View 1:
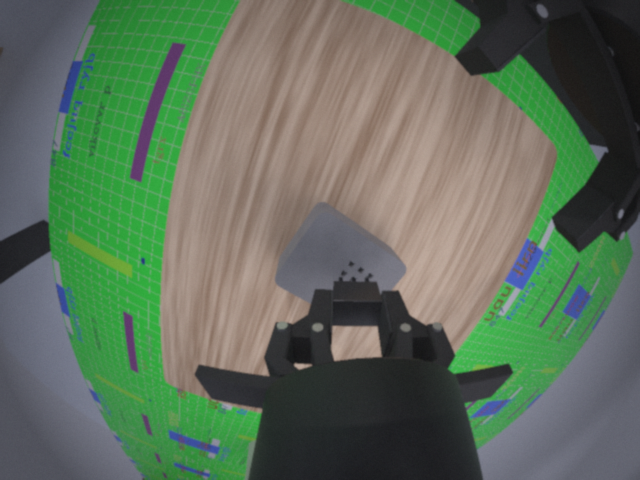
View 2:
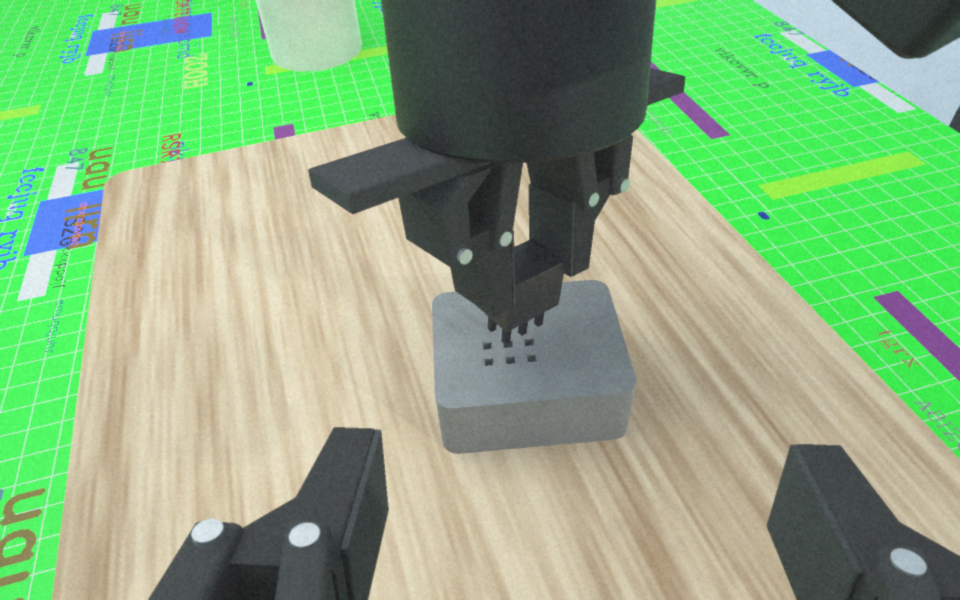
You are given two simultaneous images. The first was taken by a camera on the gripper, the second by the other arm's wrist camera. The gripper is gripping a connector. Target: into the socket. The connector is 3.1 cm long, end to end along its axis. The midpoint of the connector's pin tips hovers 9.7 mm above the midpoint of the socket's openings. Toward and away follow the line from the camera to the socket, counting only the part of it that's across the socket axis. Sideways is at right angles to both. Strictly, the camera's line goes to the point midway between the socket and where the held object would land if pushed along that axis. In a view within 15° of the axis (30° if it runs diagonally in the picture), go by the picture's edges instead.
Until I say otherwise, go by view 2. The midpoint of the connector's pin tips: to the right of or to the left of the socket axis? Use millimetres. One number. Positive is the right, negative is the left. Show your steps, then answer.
Tip at [515, 326], socket at [509, 351]
Gap along the axis ≈ 9.7 mm
Pushed straight in, it lands at [515, 343]
Its miss has a component of 6.3 px to the right
Scale that way ≈ 2.62 px/mm
Offset = 6.3 / 2.62 = 2.4 mm
=> 2.4

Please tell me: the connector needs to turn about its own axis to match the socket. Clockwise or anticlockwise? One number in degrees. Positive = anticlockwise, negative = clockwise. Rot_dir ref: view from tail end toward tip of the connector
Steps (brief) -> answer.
Across its tip, its midline runs from [506, 318] to [524, 334]
Matched to the socket, that would run from [513, 317] to [516, 336]
So it's rolled about 34° anticlockwise
=> -34

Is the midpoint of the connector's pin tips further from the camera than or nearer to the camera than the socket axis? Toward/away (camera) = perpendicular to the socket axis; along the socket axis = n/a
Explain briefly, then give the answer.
View 2: tip at [515, 326], socket at [509, 351]
View 1: tip at [353, 284], socket at [357, 275]
Let g be the gap along the axis, d the offset away from view 2's camera, and s the offset to the right in view 2
s ≈ 2.4 mm
In view 2 it looks 9.2 mm out along the axis: 0.65 g + 0.76 d - 0.01 s = 9.2
In view 1 it looks -4.4 mm across the axis (right is positive): -0.88 d - 0.47 s = -4.4
Solving: g = 9.8 mm, d = 3.7 mm
=> Further

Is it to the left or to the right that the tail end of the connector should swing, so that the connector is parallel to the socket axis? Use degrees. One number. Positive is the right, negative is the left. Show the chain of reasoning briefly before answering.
Tip at [515, 326]
30 mm back along its center line: [522, 263]
If it were straight, that would be at [514, 267]
The difference has a component of 8.4 px to the right
At about 2.92 px/mm, that's 8.4 / 2.92 = 2.9 mm
Its tail end leans asin(2.9 / 30) = 6° that way, so its tip points to the left
=> -6

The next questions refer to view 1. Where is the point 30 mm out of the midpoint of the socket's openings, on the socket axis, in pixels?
[366, 300]

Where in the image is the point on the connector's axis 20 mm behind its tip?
[355, 302]

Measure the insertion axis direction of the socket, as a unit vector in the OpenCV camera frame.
[-0.06, -0.35, 0.93]

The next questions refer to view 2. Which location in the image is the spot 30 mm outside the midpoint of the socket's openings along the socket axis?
[507, 295]

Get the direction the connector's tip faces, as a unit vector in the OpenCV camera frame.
[-0.05, 0.75, 0.66]

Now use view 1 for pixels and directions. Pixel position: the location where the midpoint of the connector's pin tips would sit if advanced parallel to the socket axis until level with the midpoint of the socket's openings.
[350, 277]
